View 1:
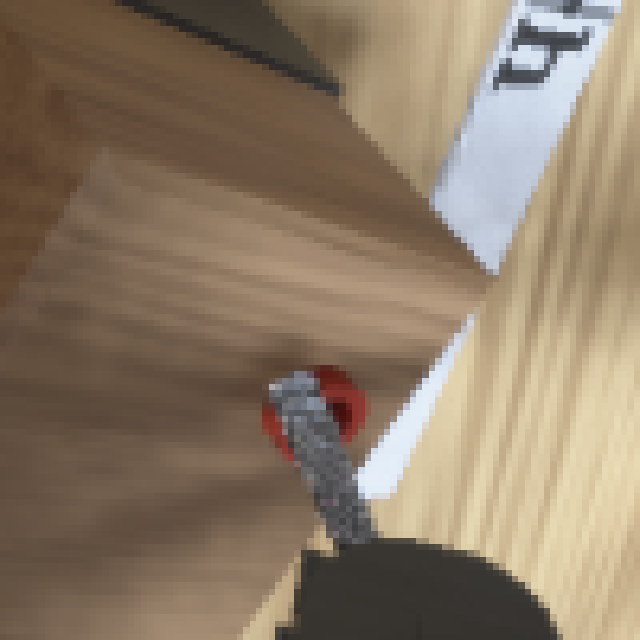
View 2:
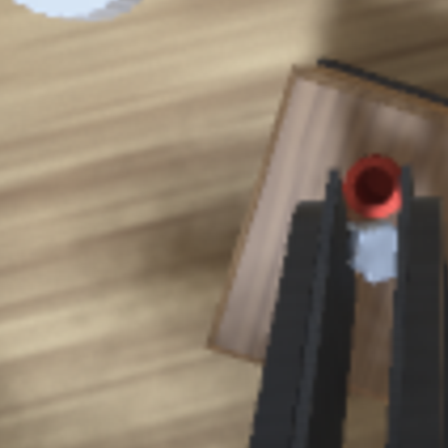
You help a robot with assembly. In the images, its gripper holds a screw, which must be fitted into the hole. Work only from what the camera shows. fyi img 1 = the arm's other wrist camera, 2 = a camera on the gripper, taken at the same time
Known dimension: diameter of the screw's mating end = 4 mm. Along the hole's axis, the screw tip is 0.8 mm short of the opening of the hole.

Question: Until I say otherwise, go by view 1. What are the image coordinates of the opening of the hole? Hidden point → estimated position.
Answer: (323, 425)
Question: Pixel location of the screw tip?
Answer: (290, 383)
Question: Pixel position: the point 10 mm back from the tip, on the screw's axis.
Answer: (336, 494)
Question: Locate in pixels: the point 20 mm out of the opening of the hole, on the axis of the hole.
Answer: (448, 587)
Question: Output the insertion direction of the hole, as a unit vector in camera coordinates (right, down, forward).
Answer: [-0.60, -0.66, 0.44]
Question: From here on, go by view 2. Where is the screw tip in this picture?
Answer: (331, 228)
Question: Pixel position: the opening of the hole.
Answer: (374, 187)
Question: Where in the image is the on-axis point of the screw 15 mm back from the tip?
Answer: (360, 242)
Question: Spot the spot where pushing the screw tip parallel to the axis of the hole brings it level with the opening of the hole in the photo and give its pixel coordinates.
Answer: (332, 227)
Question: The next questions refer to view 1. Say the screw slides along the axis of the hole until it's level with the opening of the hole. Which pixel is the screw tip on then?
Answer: (285, 377)
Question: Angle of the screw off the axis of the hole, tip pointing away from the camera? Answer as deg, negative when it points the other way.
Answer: -17
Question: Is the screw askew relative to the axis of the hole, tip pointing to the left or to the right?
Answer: Right
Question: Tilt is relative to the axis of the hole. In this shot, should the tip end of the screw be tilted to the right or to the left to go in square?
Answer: It should be tilted to the left.
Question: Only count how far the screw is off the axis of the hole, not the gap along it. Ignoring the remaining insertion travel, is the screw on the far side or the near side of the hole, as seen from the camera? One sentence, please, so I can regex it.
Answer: It is on the near side.
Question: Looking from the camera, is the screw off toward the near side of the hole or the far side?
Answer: Near side
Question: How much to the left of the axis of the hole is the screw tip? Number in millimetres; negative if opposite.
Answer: 0.0
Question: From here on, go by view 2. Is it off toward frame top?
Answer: No
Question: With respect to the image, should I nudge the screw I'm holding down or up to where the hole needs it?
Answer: up
